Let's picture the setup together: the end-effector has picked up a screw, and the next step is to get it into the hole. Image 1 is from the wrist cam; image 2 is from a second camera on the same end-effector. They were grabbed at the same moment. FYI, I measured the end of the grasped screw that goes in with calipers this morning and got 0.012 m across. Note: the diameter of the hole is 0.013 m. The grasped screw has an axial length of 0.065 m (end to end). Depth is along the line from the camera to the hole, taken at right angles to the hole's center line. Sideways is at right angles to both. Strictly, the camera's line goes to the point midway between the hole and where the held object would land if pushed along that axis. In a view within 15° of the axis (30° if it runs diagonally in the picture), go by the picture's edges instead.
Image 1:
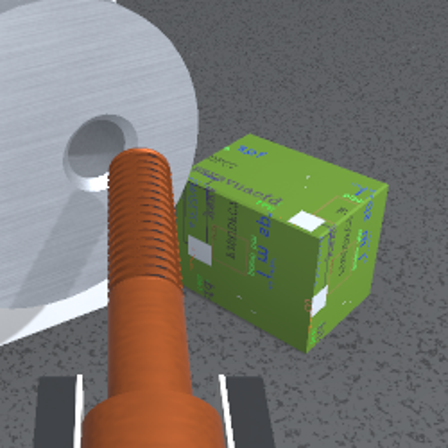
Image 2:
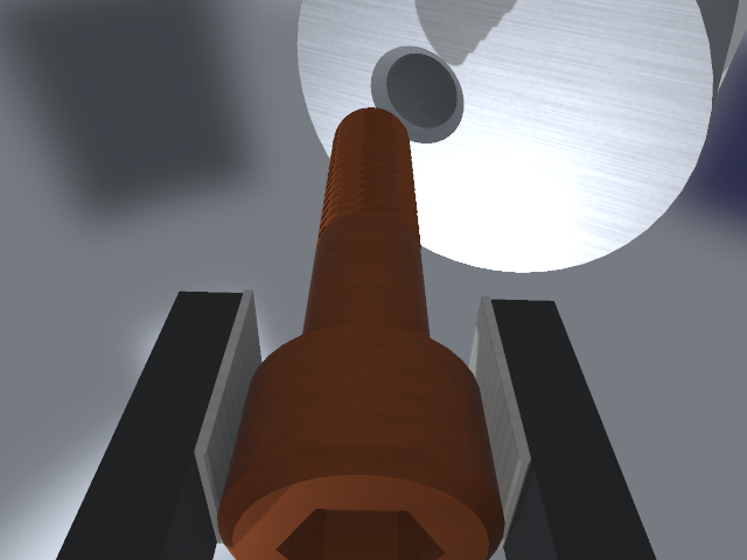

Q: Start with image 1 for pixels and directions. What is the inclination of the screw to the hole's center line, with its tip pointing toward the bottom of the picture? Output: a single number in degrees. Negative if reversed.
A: -28

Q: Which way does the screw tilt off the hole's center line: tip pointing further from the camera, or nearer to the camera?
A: further

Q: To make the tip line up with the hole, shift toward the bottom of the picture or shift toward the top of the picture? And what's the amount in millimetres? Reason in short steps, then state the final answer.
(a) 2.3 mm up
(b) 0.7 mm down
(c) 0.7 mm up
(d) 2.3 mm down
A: Tip at [139, 170], hole at [101, 153]
Gap along the axis ≈ 12.7 mm
Pushed straight in, it lands at [107, 143]
Its miss has a component of 11.7 px toward the top of the picture
Scale that way ≈ 5.01 px/mm
Offset = 11.7 / 5.01 = 2.3 mm
Answer: d
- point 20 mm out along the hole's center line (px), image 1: [152, 199]
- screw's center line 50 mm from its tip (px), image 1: [150, 407]
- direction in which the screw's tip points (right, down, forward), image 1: [0.00, -0.65, 0.76]
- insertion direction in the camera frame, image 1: [-0.46, -0.44, 0.77]
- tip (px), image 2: [371, 143]
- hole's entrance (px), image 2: [415, 97]
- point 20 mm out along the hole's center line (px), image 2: [355, 159]
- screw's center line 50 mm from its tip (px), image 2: [365, 381]
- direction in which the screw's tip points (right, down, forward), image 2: [0.01, -0.59, 0.80]
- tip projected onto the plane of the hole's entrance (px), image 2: [407, 105]

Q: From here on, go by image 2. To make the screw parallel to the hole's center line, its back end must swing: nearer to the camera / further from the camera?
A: further

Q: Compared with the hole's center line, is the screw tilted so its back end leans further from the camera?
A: no
